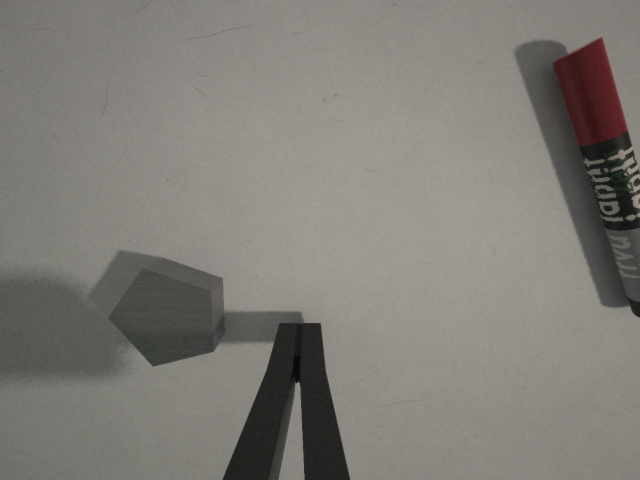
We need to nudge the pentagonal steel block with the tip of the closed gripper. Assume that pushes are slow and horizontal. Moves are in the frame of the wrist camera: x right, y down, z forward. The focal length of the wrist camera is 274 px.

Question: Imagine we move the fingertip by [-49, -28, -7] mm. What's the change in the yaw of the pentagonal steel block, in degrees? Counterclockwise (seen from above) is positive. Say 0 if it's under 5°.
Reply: 13

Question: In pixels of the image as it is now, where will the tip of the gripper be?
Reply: [205, 286]

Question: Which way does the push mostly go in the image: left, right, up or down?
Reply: left
